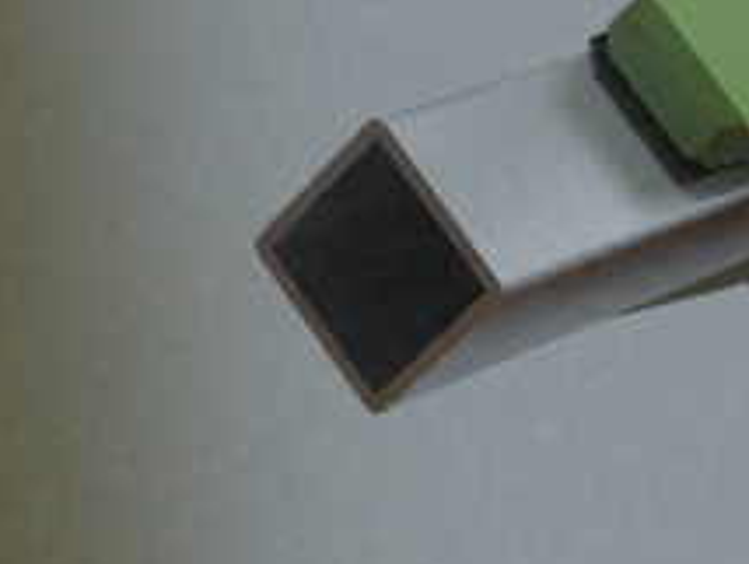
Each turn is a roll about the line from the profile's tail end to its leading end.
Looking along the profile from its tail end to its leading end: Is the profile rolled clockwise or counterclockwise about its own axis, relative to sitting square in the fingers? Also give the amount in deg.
0°
